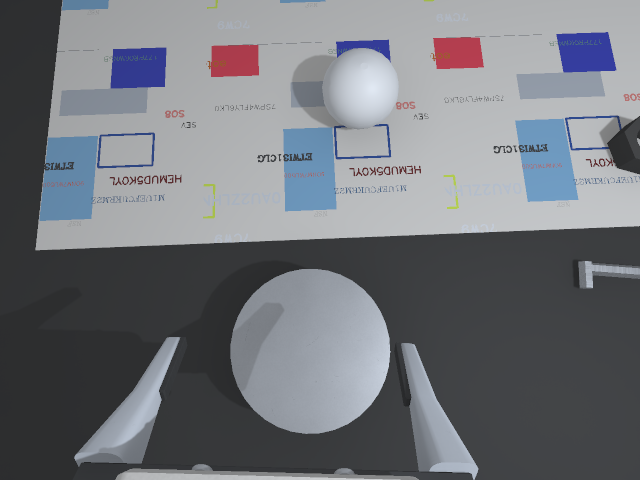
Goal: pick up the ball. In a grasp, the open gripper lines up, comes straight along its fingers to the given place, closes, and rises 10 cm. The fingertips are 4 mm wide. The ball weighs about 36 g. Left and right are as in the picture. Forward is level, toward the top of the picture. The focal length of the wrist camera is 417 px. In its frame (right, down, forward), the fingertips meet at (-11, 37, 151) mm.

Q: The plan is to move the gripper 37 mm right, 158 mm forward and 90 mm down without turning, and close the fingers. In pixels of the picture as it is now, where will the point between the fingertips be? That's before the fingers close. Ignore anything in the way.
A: (360, 91)

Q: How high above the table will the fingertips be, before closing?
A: 19 mm

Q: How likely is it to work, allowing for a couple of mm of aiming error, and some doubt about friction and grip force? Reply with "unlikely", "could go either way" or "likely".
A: likely
